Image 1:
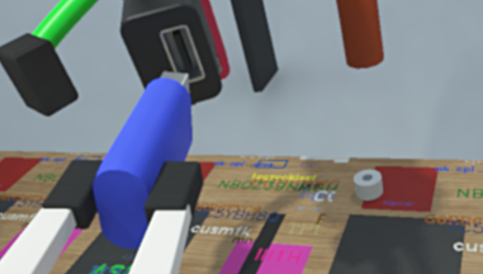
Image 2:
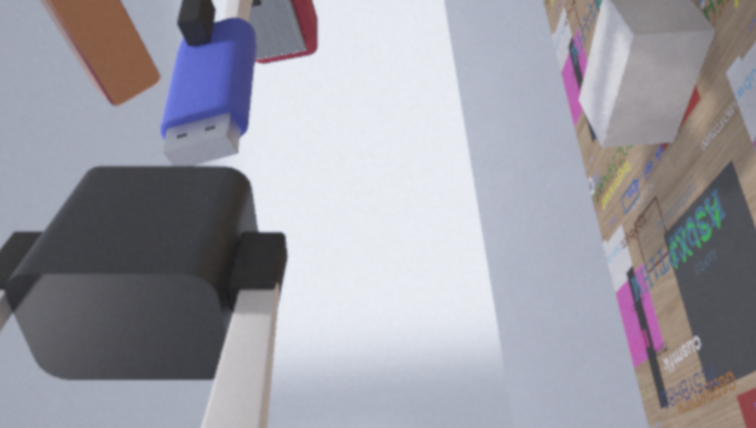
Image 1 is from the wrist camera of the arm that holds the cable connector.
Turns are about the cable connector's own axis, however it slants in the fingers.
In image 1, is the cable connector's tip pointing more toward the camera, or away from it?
Away

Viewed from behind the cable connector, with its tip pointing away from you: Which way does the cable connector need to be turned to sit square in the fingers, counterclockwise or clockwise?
Counterclockwise
